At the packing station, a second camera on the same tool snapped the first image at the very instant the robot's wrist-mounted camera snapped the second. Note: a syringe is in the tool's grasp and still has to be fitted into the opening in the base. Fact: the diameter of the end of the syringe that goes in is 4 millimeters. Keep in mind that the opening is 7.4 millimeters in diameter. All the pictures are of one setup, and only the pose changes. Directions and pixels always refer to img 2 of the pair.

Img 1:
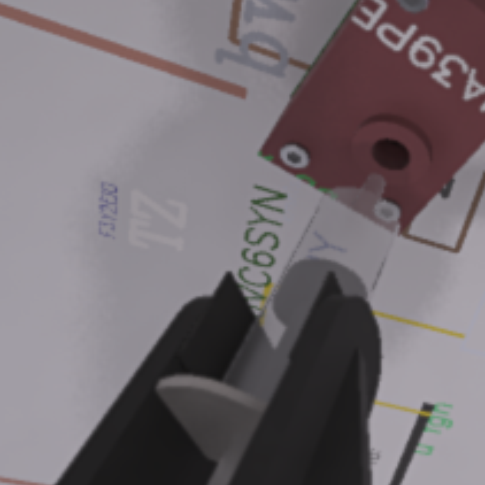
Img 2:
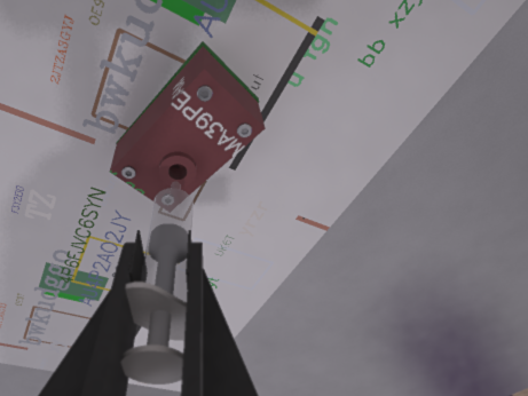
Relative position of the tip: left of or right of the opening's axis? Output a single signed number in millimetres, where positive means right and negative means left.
-0.5
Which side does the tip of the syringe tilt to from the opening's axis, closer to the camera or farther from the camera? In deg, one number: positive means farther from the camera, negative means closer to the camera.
0
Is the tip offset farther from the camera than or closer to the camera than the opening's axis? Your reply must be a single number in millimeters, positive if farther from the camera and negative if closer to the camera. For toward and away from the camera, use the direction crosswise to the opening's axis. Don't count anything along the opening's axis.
-0.4
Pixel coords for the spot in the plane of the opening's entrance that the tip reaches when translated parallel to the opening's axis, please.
(176, 171)

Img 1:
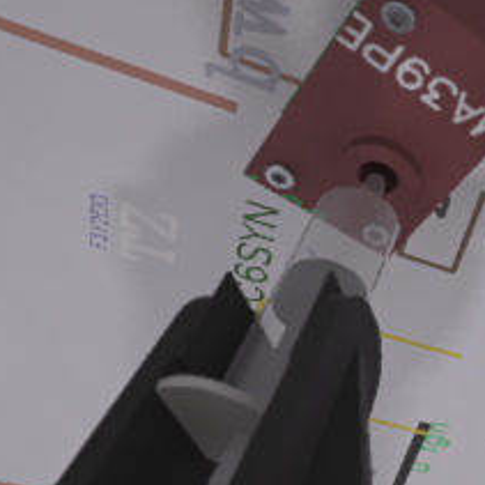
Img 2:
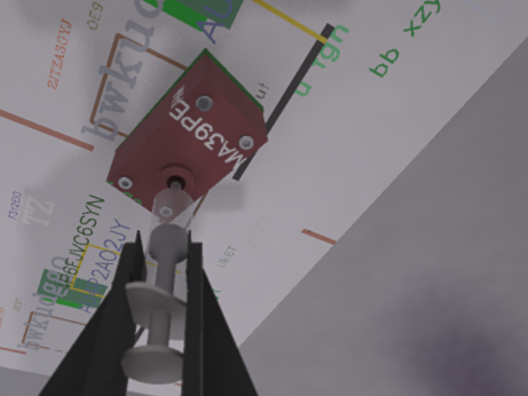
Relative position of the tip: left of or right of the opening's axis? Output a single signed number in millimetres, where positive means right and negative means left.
0.0
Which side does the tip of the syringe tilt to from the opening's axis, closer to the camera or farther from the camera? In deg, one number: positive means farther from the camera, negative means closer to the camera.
0
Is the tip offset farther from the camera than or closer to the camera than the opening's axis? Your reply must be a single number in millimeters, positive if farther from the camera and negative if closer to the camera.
0.0
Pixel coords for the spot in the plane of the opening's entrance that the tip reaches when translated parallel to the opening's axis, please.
(176, 183)

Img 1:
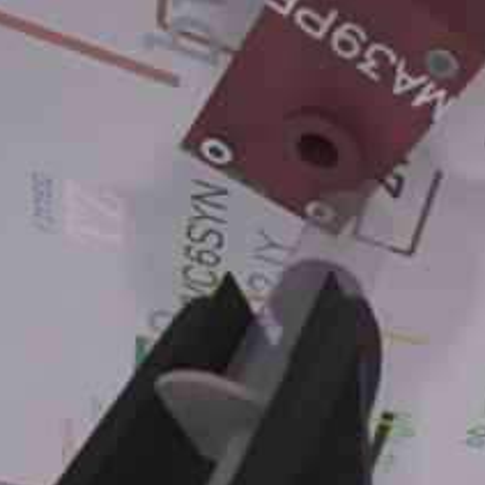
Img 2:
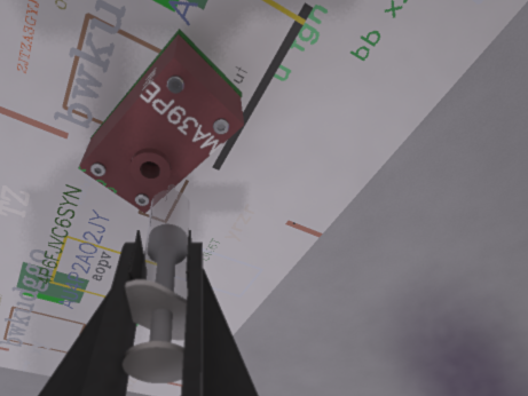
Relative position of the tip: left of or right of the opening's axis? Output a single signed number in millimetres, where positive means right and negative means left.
8.9
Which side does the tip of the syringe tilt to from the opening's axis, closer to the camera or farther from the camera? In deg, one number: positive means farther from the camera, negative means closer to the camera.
2
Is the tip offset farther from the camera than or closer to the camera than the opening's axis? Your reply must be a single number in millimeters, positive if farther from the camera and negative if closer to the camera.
5.8
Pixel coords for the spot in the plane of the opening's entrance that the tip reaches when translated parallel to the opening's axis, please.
(172, 187)

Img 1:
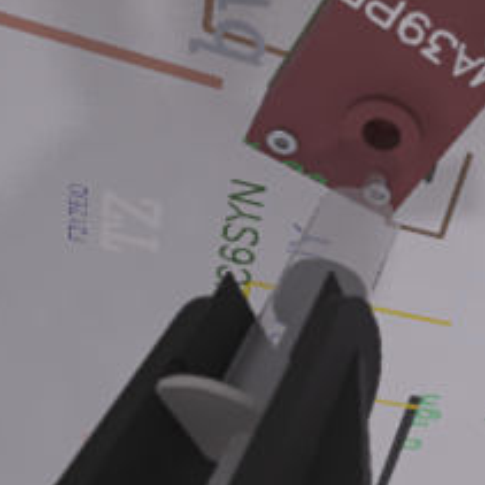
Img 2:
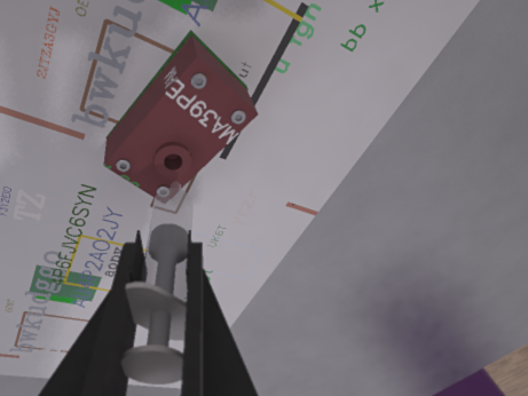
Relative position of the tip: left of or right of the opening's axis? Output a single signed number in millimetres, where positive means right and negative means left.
0.1
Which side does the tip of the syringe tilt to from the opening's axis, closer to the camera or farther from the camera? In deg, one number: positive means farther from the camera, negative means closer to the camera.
0
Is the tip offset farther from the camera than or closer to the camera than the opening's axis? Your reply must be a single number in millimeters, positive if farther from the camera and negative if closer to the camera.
2.3
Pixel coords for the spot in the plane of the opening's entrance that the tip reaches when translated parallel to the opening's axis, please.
(173, 167)
